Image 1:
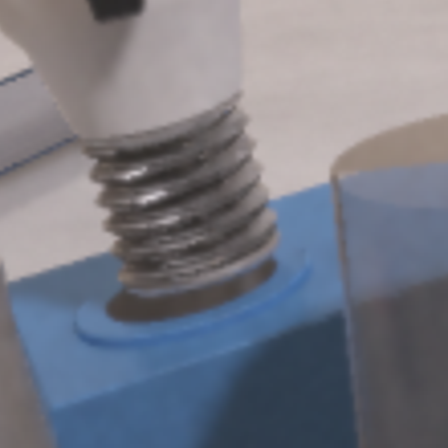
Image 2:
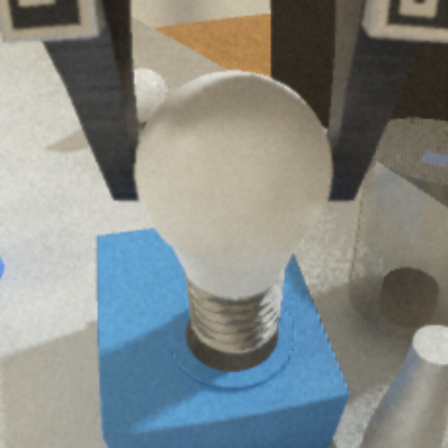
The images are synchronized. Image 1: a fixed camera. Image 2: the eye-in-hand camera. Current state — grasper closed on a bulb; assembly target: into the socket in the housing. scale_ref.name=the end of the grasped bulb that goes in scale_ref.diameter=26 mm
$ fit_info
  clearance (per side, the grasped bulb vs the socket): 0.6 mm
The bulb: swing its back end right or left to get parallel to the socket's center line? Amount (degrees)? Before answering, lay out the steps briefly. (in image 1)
Leading end at (203, 265)
30 mm back along its center line: (151, 82)
If it were straight, that would be at (154, 81)
The difference has a component of 3.5 px left
At about 6.76 px/mm, that's 3.5 / 6.76 = 0.5 mm
Its back end leans asin(0.5 / 30) = 1° that way, so its leading end points right
Final answer: 1° right
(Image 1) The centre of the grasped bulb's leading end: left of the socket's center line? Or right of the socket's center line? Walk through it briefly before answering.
Leading end at (203, 265), socket at (191, 286)
Gap along the axis ≈ 3.2 mm
Pushed straight in, it lands at (208, 284)
Its miss has a component of 16.8 px right
Scale that way ≈ 6.64 px/mm
Offset = 16.8 / 6.64 = 2.5 mm
Final answer: Right
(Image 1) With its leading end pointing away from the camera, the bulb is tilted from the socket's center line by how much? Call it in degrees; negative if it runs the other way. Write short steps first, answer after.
If it were straight, the bulb would be seen about 73° from end-on
It's seen about 73° from end-on
Its back end leans 73 - 73 = 0°
Final answer: 0
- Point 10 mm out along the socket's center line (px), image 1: (175, 226)
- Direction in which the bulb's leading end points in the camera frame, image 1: [0.22, 0.95, 0.21]
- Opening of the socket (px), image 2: (232, 332)
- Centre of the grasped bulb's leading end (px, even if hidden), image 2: (235, 318)
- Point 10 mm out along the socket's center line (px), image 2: (231, 311)
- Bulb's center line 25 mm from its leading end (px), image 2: (234, 260)
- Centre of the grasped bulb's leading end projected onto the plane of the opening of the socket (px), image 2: (235, 325)
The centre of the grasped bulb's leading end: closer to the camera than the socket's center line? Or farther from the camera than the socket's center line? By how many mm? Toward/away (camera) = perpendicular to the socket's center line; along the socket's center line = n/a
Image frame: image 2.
2.6 mm farther
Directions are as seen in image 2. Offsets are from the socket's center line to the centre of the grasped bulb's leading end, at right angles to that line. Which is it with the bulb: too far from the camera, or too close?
Too far from the camera, 2.6 mm.
